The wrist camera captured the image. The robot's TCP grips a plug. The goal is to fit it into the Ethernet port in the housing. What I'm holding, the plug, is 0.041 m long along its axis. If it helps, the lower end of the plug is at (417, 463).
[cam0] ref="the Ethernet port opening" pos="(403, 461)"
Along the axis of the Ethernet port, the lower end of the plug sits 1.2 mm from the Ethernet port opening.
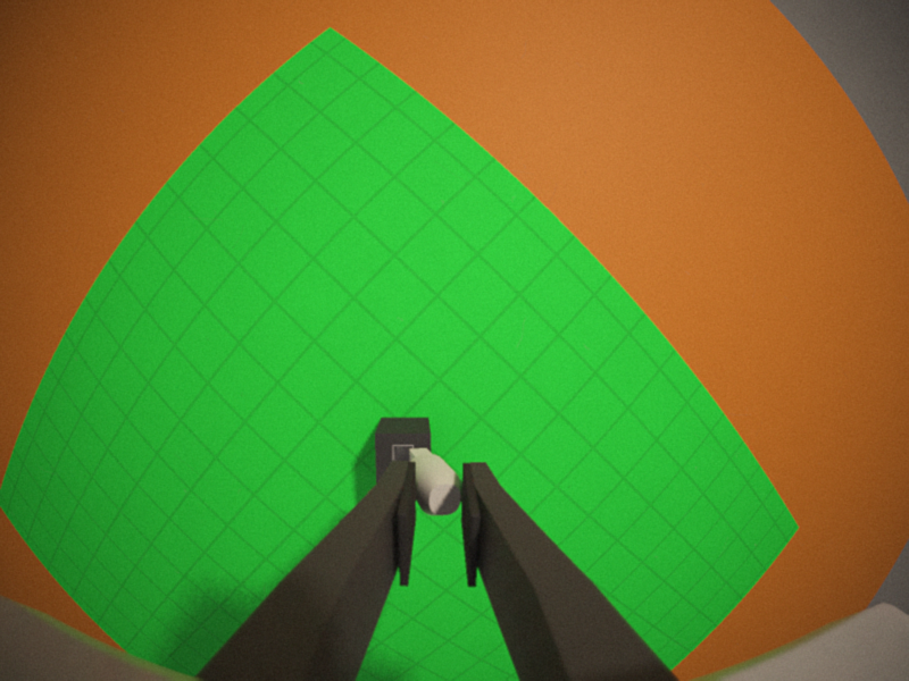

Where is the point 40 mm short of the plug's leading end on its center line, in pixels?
(444, 499)
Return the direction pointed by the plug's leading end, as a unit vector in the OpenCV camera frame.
[-0.27, 0.00, 0.96]
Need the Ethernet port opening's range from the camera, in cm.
16.4 cm
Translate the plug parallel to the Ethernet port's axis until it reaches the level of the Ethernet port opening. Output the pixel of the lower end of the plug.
(417, 462)
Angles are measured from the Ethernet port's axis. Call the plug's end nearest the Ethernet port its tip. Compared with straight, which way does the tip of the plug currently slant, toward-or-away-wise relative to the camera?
Away from the camera
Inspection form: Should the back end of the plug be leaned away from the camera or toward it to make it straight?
The back end should be leaned 3° away from the camera.
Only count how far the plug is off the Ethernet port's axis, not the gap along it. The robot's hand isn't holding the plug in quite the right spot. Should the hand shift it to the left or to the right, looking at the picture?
It should shift it to the left.
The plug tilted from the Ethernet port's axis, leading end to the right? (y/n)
No
